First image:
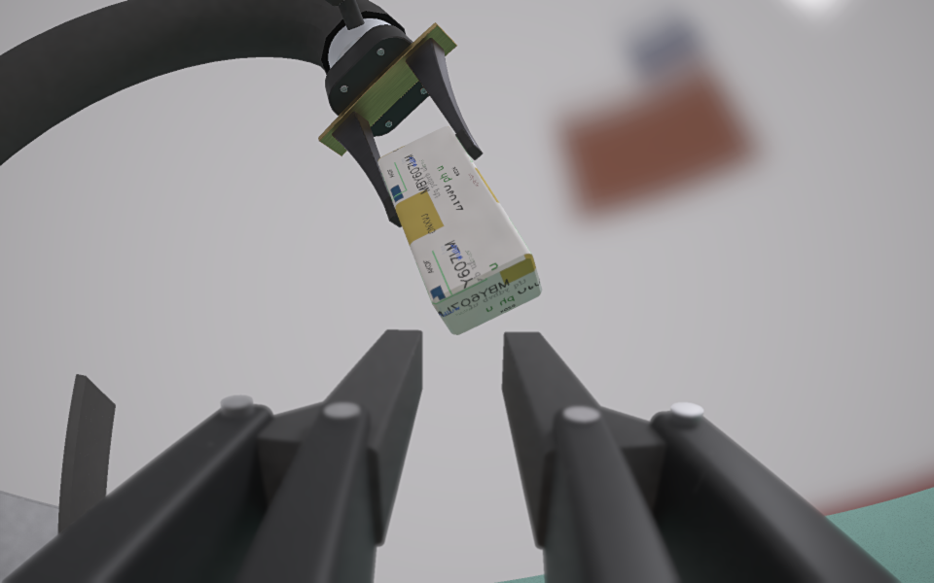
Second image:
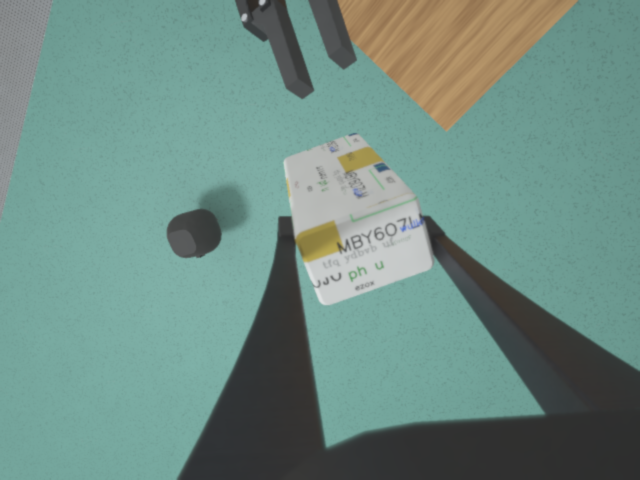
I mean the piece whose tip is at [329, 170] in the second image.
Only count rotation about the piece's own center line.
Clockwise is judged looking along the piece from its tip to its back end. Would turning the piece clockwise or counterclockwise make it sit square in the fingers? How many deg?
counterclockwise, 21 degrees

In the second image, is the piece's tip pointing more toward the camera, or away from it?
away

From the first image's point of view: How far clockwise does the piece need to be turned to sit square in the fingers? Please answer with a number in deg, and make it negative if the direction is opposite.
-21

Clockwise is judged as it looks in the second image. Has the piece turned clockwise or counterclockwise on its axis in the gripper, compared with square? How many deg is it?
counterclockwise, 21 degrees
